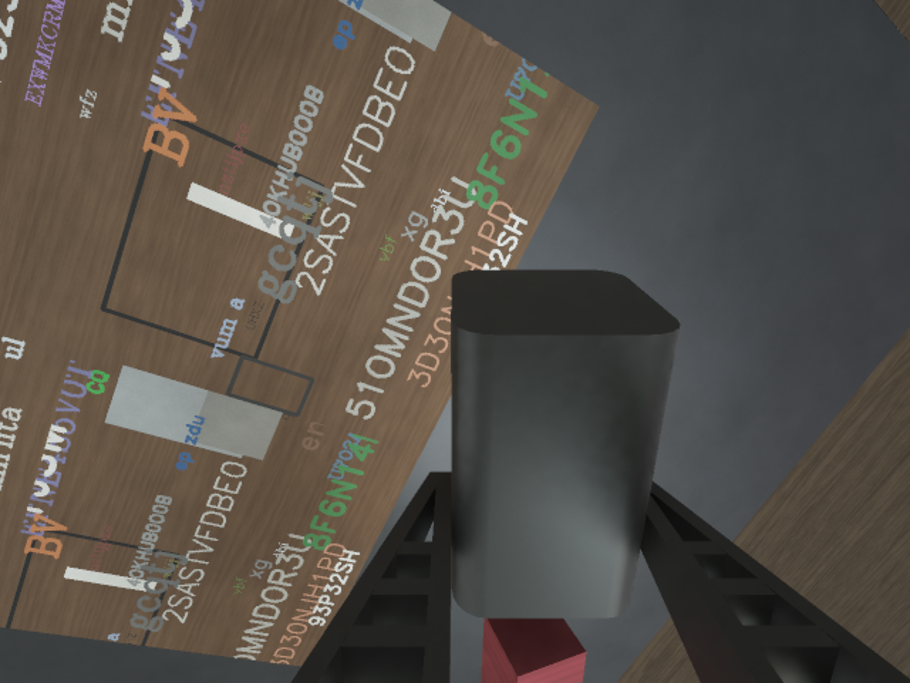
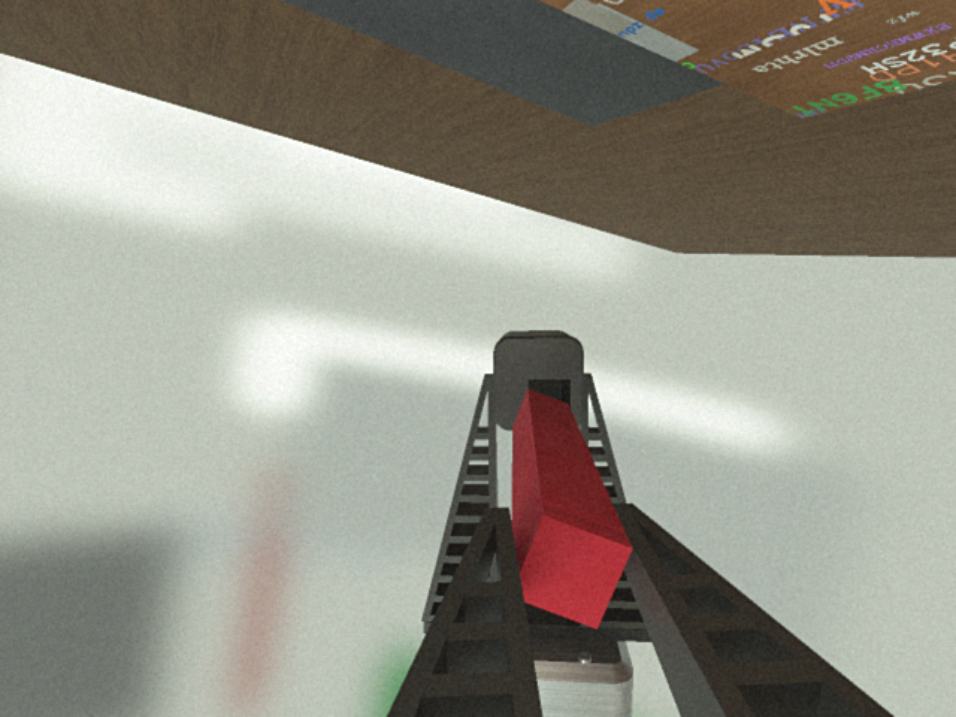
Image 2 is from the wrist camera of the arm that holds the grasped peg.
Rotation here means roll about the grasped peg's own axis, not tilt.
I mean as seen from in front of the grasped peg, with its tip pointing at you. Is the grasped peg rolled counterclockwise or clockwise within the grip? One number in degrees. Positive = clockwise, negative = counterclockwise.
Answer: -21.5
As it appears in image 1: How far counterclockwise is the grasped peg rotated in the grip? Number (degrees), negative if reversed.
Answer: 21.5
